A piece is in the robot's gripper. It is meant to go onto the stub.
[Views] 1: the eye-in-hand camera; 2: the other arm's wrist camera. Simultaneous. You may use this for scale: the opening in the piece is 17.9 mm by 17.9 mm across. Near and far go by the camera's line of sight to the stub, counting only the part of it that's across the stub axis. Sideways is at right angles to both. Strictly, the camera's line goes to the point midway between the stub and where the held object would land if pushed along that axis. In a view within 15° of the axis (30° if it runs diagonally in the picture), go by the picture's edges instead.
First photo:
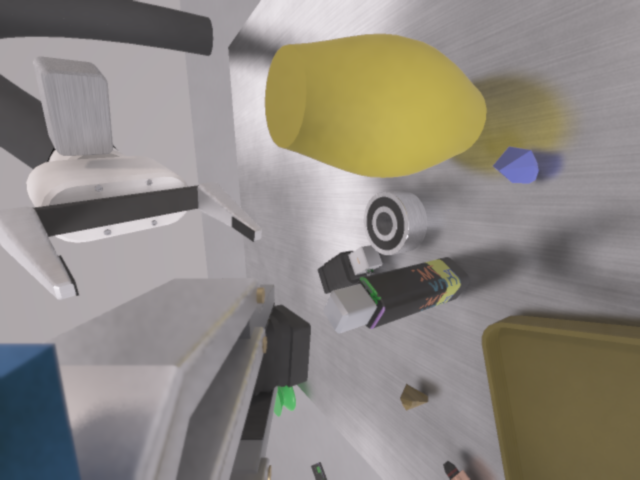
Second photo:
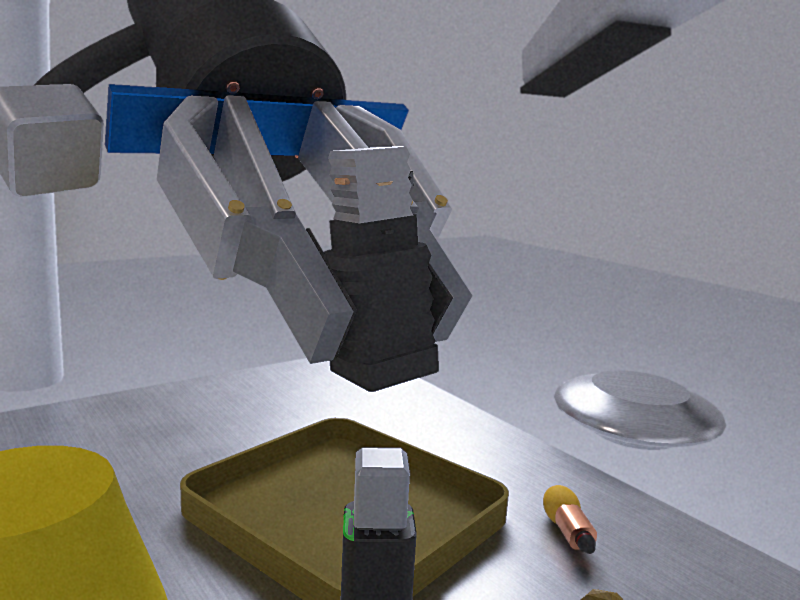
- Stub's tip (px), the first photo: (332, 313)
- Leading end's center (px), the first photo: (293, 340)
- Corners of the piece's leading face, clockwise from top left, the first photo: (281, 303), (311, 324), (307, 383), (278, 354)
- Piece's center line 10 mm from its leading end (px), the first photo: (273, 345)
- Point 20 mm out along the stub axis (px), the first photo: (297, 323)
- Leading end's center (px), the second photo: (383, 371)
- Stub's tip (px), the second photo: (382, 457)
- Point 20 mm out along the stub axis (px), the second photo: (385, 398)
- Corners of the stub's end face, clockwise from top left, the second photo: (361, 447), (401, 448), (404, 467), (362, 467)
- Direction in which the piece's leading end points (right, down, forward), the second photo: [0.06, 0.97, 0.25]
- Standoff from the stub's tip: 25.9 mm
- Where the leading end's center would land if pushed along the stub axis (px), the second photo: (380, 446)
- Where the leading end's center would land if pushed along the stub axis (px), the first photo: (340, 325)
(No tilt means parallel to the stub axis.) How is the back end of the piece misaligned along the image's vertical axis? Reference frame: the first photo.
Tilted up
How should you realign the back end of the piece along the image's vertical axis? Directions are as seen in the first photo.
Tilt it down
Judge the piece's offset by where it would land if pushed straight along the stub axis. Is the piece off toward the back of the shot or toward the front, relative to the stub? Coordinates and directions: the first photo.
Toward the front
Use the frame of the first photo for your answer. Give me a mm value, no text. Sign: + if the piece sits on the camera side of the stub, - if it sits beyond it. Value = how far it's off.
4.1
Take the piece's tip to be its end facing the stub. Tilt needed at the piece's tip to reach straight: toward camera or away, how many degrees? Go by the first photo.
Toward, 5.6°
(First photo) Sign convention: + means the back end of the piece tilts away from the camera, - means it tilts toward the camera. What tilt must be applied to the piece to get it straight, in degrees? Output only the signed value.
+5.6
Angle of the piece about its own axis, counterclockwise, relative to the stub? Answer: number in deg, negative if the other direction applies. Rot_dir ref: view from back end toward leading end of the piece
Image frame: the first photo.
30.8
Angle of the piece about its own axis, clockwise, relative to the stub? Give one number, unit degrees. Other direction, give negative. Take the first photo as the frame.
-30.8
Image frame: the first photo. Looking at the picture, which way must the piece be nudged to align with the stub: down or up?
Up
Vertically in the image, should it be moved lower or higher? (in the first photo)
Higher
